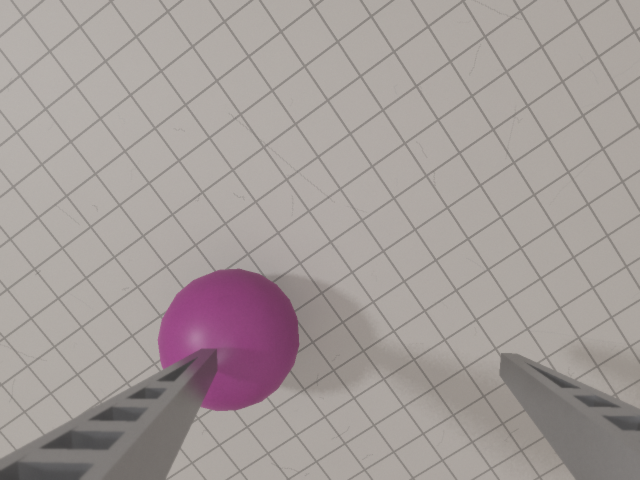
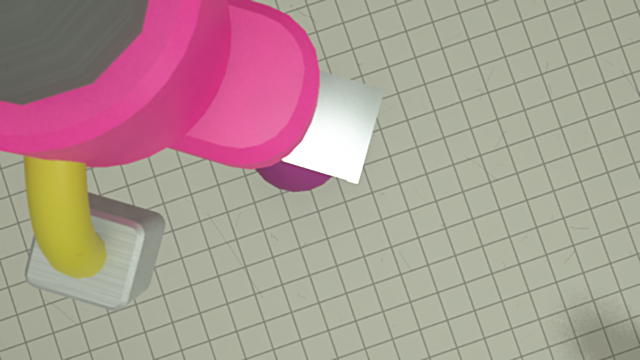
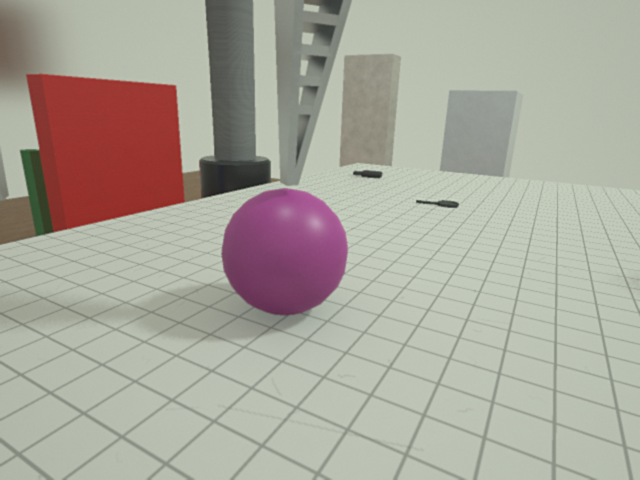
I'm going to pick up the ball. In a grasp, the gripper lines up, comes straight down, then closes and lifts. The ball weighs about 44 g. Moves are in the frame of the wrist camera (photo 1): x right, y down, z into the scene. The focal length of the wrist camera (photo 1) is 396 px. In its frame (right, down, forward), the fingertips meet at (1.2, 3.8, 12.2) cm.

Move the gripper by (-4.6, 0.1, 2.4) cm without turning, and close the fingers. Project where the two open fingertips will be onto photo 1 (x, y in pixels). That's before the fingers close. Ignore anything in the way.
(110, 342) and (345, 346)

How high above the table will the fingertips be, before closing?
3.2 cm

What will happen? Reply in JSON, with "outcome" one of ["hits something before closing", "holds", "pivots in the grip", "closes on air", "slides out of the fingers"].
{"outcome": "holds"}
